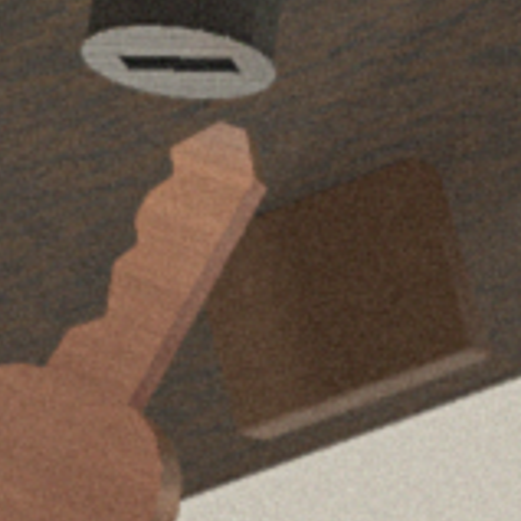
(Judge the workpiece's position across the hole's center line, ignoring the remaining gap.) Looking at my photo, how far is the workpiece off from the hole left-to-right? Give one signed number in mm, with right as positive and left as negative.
+4.7 mm
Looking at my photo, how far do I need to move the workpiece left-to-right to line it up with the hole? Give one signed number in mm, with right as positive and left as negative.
-4.7 mm
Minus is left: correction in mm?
-4.7 mm
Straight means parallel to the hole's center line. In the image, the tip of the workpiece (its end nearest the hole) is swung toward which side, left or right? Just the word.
right
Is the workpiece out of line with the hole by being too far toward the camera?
No
